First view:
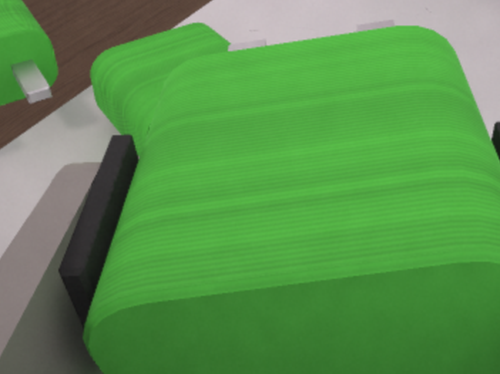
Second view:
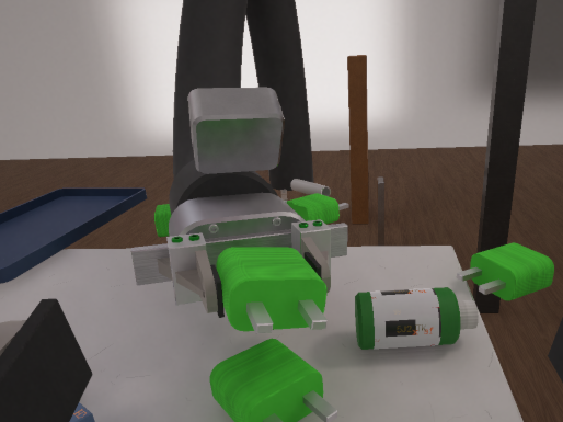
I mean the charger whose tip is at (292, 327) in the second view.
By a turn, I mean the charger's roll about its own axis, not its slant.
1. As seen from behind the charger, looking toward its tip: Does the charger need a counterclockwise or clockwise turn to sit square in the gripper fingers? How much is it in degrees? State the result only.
clockwise, 8°

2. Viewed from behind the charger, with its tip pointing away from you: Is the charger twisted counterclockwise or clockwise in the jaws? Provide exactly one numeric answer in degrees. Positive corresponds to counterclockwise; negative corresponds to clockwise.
8

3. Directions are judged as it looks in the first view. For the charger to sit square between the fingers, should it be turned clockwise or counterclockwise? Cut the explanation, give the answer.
clockwise
